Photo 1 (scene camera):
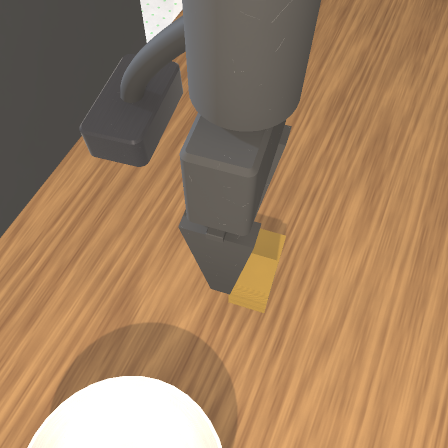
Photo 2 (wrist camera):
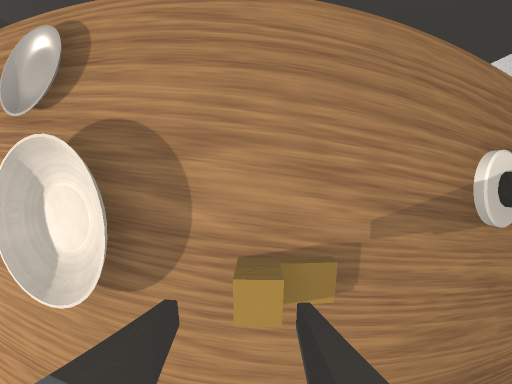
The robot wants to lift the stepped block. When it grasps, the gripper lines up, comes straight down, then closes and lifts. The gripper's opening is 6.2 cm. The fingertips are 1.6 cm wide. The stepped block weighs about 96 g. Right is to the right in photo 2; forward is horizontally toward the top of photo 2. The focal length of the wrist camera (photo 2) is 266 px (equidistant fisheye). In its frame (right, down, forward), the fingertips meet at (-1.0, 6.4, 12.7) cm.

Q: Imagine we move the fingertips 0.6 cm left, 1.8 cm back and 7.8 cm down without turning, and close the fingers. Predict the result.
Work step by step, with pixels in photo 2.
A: Open fingertips: (199, 286) and (275, 287)
Their height above the table: 2.5 cm
Way in: a finger hits the stepped block at (283, 294).
Answer: A finger hits the stepped block on the way in.
